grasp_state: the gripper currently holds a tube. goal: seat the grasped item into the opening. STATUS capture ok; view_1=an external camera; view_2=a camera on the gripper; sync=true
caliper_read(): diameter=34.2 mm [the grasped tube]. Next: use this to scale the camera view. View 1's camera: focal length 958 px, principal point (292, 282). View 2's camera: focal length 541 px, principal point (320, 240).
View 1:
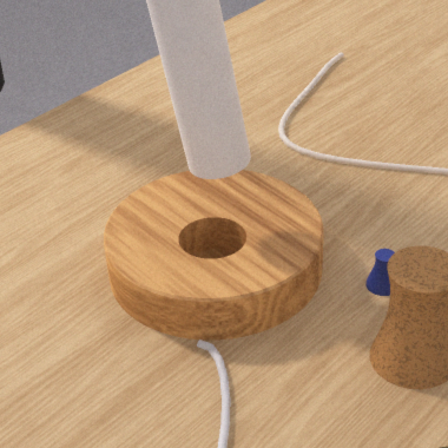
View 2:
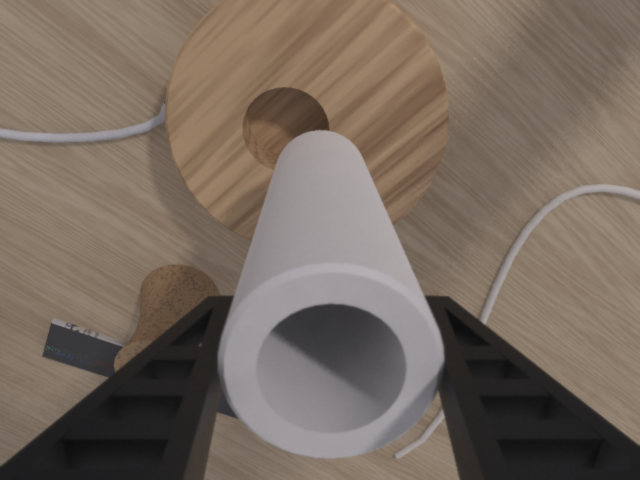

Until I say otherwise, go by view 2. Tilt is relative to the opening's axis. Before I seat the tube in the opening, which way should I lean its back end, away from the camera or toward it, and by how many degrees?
Away from the camera, by 9 degrees.
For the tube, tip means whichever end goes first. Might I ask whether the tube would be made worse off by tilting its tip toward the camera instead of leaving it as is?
No
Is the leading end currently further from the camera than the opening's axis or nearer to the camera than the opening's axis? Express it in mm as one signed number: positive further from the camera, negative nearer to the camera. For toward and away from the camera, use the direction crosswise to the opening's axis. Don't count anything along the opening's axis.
3.4
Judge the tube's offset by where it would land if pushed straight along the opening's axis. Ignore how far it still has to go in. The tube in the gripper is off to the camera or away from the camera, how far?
Away from the camera, 3.4 mm.
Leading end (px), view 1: (219, 161)
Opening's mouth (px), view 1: (212, 237)
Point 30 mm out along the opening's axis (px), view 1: (209, 193)
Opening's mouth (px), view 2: (286, 131)
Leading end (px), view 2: (320, 176)
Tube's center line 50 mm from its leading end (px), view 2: (322, 215)
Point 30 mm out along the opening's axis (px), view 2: (281, 154)
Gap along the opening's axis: 40.3 mm
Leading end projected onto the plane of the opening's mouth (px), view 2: (320, 142)
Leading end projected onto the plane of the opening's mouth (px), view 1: (222, 221)
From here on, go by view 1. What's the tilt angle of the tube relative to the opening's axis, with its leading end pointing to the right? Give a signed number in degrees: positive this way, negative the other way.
9
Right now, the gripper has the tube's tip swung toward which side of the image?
Right
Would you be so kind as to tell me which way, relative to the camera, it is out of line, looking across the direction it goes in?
Away from the camera
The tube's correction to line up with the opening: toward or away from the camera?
Toward
